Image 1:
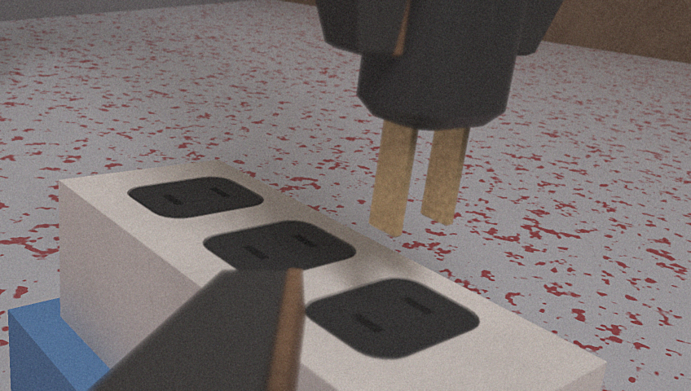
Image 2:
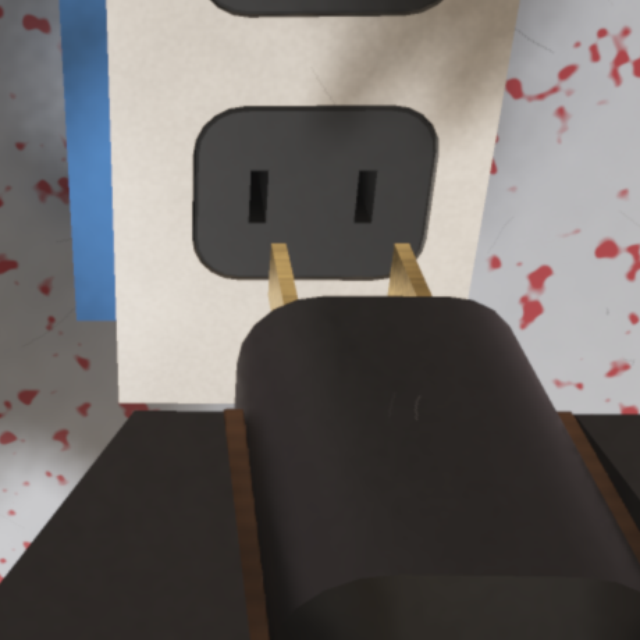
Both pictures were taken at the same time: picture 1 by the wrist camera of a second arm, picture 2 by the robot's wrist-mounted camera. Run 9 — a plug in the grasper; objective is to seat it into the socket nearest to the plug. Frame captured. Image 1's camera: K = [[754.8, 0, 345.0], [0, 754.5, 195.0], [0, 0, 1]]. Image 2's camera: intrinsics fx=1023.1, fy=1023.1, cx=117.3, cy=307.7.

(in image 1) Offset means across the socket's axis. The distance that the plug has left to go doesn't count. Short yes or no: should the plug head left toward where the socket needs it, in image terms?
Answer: Yes
